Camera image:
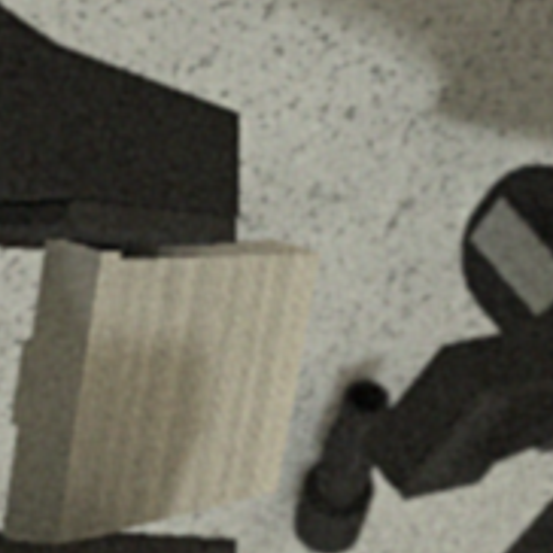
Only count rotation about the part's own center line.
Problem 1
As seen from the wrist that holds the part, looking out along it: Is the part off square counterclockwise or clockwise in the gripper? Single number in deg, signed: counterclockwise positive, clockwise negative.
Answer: -15.5
